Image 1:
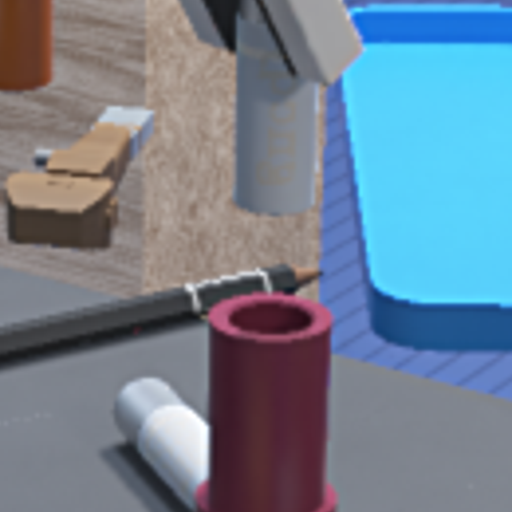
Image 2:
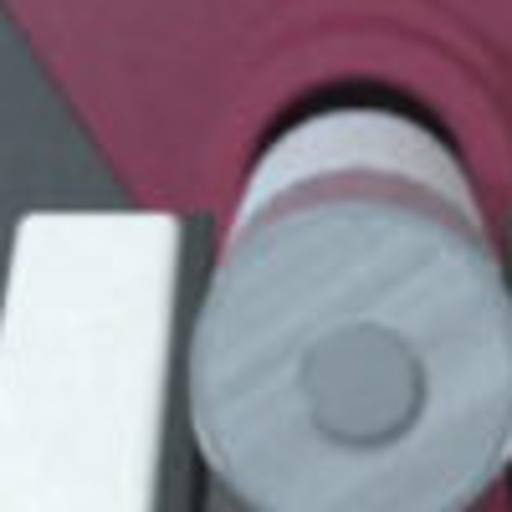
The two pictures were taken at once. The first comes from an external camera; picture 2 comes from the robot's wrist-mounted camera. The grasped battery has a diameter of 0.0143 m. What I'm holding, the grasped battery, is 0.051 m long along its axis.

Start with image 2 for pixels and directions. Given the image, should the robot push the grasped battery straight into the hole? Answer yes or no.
Yes. It's lined up and straight, so guide it straight in.
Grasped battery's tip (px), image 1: (273,202)
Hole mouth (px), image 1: (270,316)
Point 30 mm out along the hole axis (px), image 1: (275,156)
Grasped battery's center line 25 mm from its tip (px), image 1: (277,64)
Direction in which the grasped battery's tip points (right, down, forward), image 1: [0.00, 0.89, 0.46]
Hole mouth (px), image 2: (358,193)
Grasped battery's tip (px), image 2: (358,231)
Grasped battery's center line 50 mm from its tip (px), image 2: (358,376)
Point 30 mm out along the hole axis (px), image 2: (358,249)
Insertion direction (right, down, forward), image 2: [0.00, 0.12, 0.99]
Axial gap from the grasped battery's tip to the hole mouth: 21.5 mm
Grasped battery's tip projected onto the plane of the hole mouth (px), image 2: (358,193)
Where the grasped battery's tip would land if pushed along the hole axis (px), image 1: (270,316)
